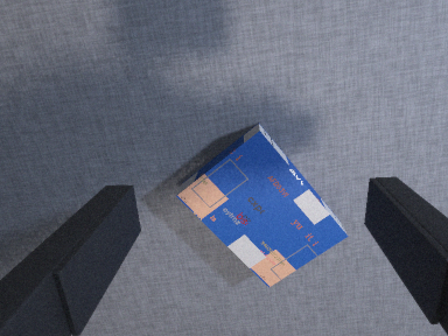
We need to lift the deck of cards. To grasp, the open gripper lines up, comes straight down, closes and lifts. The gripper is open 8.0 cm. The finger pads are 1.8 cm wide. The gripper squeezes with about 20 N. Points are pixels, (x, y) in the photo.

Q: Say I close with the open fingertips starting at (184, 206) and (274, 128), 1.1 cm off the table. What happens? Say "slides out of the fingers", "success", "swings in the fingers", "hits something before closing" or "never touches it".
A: success
